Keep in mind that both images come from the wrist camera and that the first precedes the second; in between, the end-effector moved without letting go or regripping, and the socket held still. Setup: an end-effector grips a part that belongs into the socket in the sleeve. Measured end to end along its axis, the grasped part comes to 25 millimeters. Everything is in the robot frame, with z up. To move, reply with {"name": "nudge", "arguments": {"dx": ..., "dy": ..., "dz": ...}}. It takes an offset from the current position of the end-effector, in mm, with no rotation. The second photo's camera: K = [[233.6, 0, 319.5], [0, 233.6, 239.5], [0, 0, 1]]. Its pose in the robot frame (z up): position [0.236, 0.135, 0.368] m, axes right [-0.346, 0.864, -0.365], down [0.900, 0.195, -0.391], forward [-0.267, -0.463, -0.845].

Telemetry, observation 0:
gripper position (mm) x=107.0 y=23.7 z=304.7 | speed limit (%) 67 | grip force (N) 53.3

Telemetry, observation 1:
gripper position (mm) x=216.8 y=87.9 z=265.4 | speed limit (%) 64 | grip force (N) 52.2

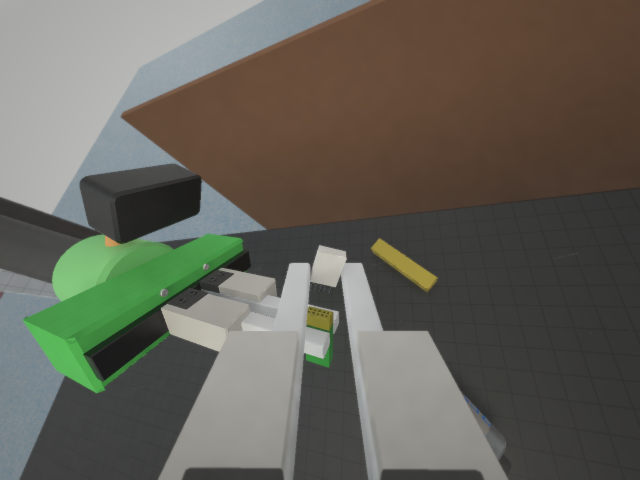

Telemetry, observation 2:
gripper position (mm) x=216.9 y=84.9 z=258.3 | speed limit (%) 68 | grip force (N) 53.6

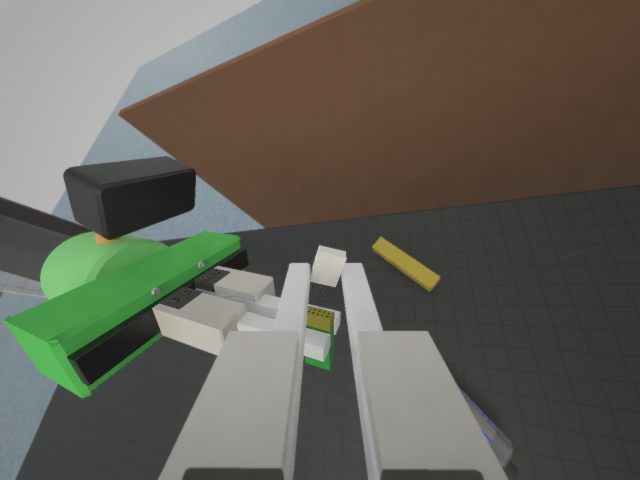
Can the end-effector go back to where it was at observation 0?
{"name": "nudge", "arguments": {"dx": -109.9, "dy": -61.2, "dz": 46.4}}

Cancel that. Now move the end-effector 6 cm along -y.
{"name": "nudge", "arguments": {"dx": 0.0, "dy": -60.0, "dz": 0.0}}
